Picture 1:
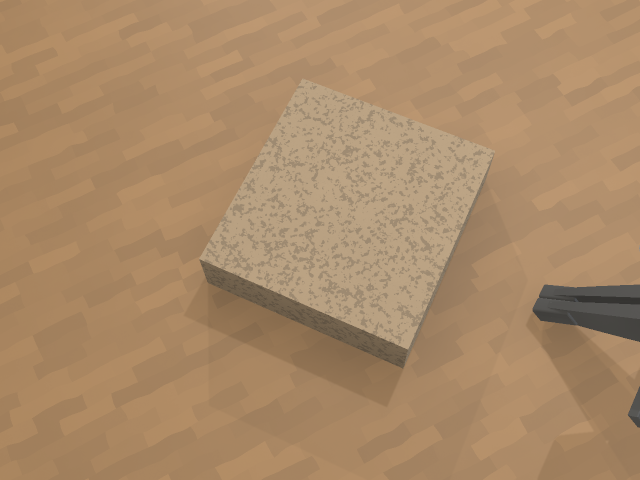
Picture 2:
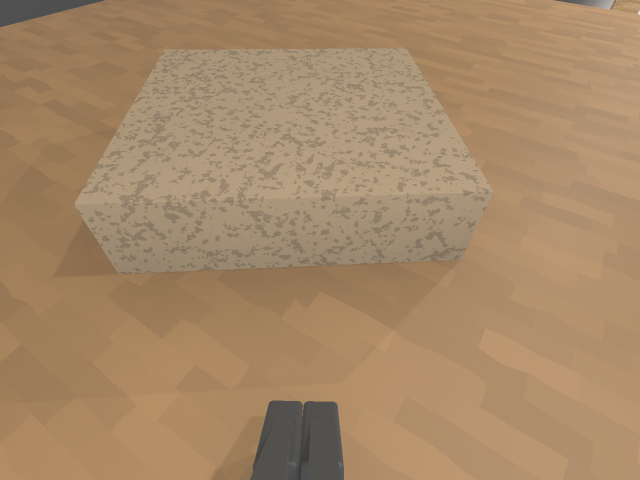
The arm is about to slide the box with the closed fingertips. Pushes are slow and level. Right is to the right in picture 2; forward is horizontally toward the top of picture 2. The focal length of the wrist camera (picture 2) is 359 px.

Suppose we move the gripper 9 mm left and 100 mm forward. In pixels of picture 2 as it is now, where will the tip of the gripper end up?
(292, 199)

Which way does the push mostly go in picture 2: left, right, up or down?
up

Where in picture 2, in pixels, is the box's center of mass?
(290, 139)

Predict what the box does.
It slides along with almost no turn.

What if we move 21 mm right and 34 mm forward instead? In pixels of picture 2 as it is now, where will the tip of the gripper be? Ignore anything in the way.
(362, 320)
